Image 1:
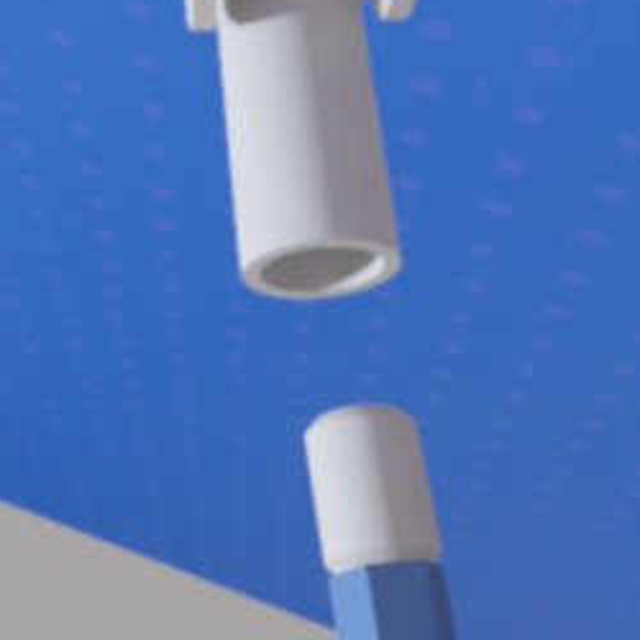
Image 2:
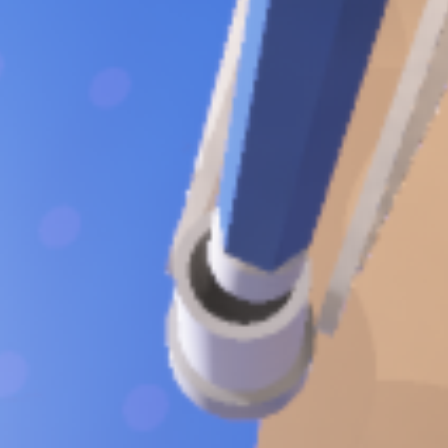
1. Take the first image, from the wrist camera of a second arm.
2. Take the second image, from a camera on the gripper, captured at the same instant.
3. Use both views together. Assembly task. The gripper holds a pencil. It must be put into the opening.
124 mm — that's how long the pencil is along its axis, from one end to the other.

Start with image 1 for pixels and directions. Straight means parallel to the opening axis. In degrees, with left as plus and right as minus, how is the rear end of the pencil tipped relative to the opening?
-2°

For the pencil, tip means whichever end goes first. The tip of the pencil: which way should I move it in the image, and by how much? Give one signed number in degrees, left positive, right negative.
-2°

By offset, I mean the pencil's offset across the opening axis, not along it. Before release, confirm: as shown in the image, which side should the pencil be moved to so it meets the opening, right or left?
Left

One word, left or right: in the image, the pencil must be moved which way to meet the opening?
left

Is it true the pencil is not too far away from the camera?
No

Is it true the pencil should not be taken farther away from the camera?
Yes

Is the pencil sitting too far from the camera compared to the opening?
Yes
